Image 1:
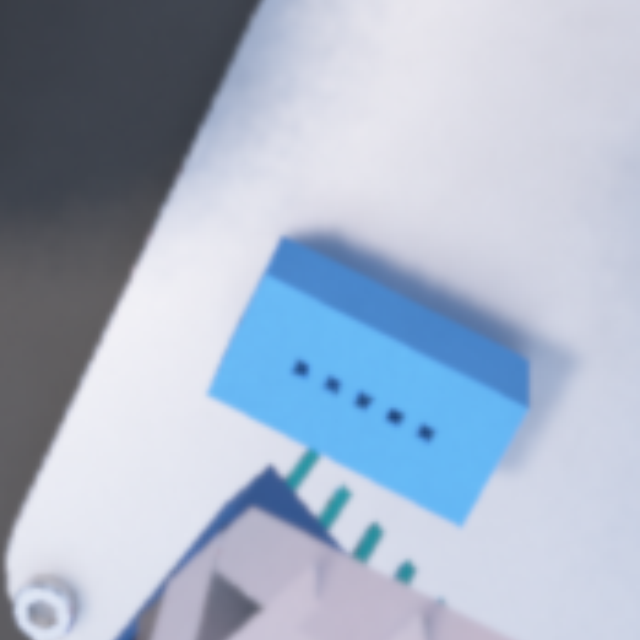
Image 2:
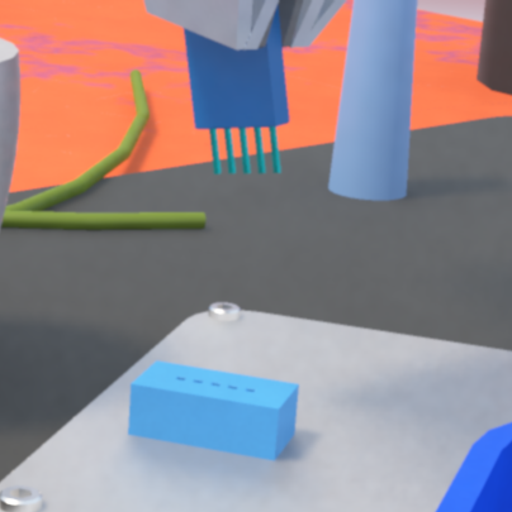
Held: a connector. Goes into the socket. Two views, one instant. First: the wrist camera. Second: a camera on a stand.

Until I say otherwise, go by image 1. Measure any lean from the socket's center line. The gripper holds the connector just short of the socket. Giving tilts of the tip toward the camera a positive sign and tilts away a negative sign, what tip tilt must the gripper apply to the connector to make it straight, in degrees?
+5°
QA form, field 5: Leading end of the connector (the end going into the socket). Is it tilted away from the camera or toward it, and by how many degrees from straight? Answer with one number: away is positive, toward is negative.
5°
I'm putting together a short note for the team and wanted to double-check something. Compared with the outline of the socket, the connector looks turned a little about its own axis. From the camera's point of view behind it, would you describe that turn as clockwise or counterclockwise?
Clockwise
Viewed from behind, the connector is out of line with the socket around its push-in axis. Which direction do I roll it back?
Counterclockwise
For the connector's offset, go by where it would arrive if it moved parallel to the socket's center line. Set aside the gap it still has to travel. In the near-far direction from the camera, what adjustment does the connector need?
Move it farther from the camera.
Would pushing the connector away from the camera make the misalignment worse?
No
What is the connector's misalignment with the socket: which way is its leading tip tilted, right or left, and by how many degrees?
Right, 10 degrees
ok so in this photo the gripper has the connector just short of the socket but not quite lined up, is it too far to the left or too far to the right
too far to the right
